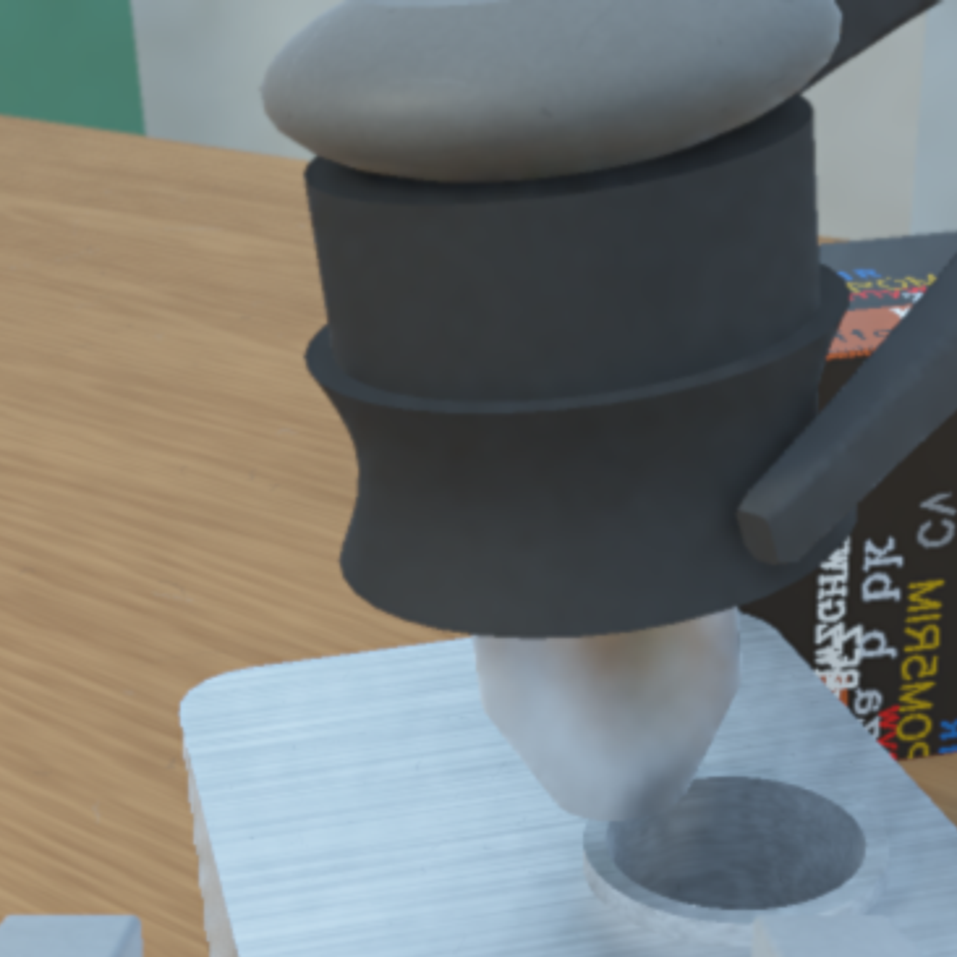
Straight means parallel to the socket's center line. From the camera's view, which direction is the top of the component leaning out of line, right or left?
Left
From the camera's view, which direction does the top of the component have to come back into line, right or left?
Right
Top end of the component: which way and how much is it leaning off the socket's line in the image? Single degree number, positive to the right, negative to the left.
-5°
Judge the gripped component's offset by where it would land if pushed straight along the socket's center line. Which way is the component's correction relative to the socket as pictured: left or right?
Right
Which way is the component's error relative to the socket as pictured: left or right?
Left
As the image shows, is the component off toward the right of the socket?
No
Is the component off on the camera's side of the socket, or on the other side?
the other side
